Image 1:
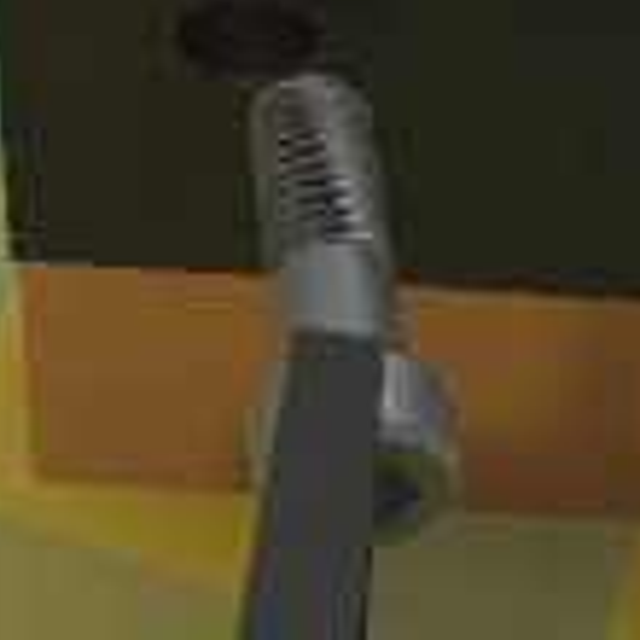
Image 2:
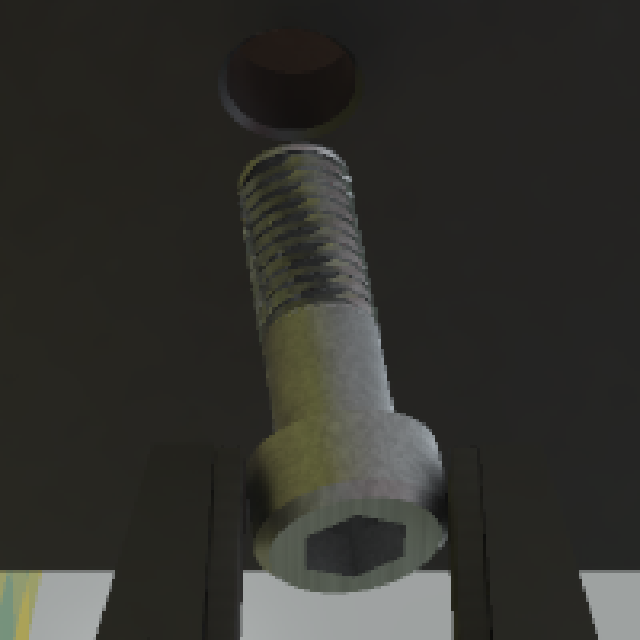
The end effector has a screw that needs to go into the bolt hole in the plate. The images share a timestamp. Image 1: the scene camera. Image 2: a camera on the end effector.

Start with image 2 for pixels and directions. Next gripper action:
Tilt the screw's tail end 9° left and 9° closer to the camera, pivoting on its tip. Shift the screw 4.2 mm closer to the camera. Then guide it straight in.
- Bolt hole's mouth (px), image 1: (247, 45)
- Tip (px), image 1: (308, 113)
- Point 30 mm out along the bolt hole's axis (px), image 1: (213, 467)
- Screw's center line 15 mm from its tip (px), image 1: (334, 300)
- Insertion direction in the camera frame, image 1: [0.07, -0.74, 0.67]
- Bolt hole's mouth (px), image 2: (290, 85)
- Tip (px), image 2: (292, 176)
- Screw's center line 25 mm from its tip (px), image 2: (344, 485)
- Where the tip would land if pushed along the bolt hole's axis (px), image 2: (293, 130)
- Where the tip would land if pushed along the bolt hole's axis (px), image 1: (312, 48)
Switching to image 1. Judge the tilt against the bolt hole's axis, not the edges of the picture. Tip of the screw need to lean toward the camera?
Yes
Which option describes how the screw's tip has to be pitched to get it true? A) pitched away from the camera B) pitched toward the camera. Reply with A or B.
B
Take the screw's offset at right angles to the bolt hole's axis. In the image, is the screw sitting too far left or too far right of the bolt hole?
Right
